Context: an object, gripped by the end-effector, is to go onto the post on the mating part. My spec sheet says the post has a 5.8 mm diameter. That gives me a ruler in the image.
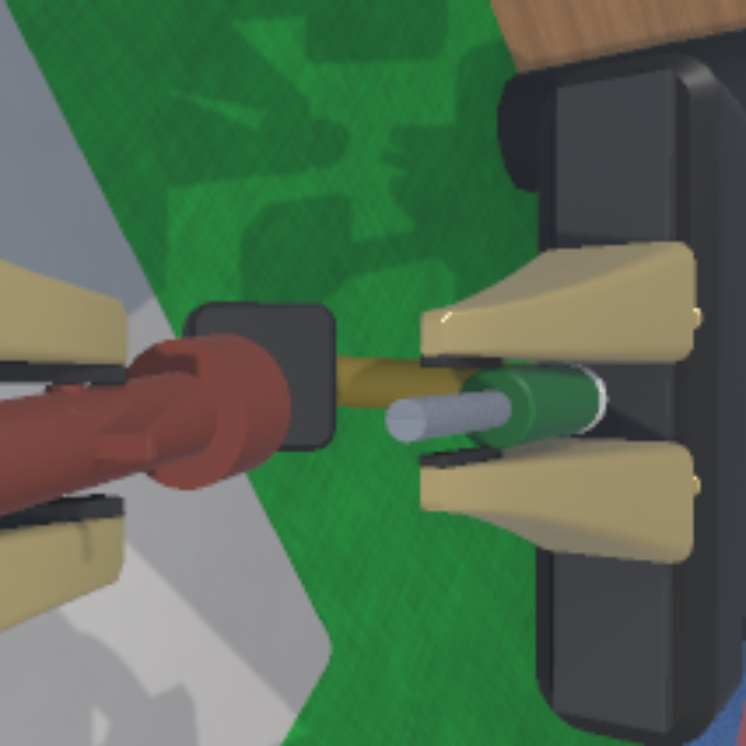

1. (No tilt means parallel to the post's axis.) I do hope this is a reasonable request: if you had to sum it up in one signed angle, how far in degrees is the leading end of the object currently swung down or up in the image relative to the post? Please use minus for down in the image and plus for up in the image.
+4°
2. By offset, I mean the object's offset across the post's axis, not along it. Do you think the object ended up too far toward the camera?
No
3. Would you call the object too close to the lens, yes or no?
No
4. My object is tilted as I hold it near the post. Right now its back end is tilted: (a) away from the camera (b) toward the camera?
b
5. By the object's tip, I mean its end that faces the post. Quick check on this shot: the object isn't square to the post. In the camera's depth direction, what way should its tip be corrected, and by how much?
Toward the camera, 7°
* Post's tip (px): (405, 420)
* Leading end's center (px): (227, 403)
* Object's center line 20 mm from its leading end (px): (133, 425)
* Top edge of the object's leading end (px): (217, 334)
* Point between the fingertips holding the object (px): (114, 439)
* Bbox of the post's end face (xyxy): [386, 398, 425, 442]
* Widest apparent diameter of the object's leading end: 140 px
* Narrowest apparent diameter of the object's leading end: 121 px
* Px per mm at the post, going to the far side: 7.0
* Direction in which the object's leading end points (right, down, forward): [0.51, -0.10, 0.86]
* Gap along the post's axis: 26.2 mm
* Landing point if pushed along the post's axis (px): (338, 395)
